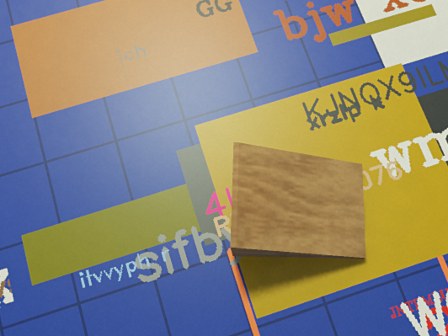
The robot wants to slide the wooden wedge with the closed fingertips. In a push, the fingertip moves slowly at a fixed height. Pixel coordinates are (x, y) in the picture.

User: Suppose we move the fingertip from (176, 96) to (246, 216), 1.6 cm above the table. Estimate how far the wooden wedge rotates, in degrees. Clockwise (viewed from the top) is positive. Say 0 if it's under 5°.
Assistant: -20
